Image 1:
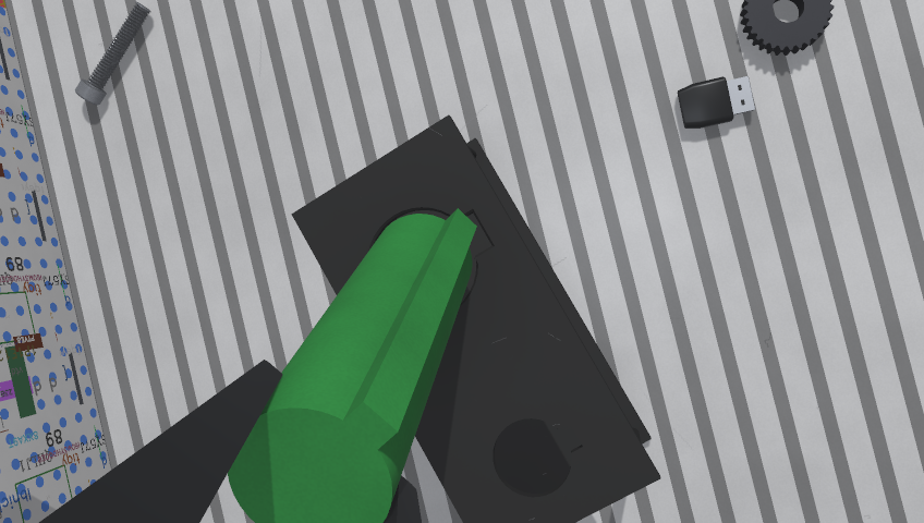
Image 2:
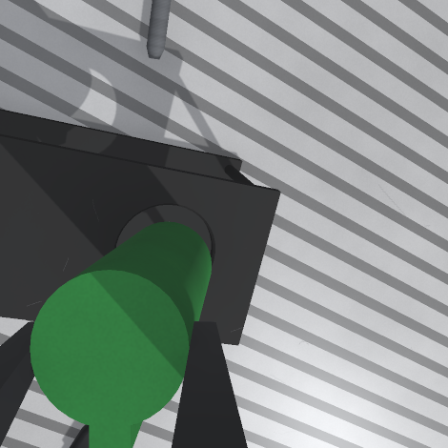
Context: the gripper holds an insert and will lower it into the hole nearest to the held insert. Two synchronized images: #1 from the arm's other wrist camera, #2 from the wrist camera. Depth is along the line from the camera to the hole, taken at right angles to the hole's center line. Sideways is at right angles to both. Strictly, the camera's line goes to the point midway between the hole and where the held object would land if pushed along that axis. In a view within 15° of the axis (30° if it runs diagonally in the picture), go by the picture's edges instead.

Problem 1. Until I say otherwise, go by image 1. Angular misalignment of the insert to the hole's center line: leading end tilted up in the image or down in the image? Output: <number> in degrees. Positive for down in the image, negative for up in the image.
-21

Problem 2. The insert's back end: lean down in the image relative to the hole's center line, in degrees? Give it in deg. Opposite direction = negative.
21

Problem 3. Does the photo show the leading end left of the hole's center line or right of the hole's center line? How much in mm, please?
2.3 mm right

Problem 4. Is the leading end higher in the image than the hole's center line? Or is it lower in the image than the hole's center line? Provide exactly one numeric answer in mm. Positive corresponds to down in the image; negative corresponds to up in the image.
-1.4

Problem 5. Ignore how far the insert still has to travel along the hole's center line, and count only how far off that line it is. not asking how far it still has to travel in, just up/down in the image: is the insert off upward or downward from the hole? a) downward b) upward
b

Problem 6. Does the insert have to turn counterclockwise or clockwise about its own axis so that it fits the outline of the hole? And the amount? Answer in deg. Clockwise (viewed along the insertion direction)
13 degrees clockwise

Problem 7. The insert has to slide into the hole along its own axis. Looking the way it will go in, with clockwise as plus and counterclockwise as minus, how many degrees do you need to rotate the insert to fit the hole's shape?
+13°

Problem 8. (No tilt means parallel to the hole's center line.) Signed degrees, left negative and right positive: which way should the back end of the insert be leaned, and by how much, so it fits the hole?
-2°

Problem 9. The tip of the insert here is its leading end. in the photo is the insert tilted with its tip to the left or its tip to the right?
left
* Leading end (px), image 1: [423, 260]
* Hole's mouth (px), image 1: [421, 264]
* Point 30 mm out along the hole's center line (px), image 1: [400, 266]
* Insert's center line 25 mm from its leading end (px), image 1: [408, 288]
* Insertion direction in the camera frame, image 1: [0.18, -0.01, 0.98]
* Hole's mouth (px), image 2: [165, 252]
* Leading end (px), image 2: [167, 265]
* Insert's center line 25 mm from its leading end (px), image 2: [160, 276]
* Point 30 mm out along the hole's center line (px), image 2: [179, 280]
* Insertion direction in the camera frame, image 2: [-0.28, -0.24, 0.93]
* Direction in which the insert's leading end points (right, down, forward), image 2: [0.00, -0.02, 1.00]
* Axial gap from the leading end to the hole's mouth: 7.7 mm
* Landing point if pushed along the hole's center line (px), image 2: [163, 259]
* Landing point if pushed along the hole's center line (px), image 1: [427, 260]
